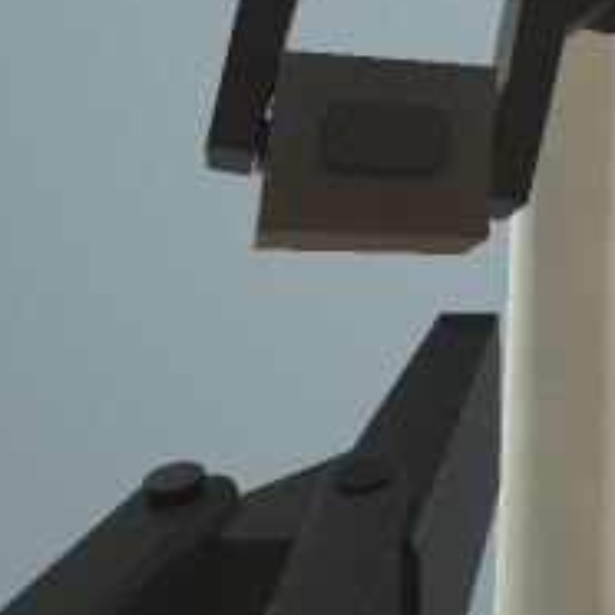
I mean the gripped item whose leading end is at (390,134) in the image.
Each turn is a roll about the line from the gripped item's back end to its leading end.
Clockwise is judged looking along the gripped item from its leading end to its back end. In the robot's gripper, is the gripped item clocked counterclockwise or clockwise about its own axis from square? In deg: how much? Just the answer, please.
Counterclockwise, 8°
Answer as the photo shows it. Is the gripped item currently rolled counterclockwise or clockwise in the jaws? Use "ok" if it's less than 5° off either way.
Counterclockwise
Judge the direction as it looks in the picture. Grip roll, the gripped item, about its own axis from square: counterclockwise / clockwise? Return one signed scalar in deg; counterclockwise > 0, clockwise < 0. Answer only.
8
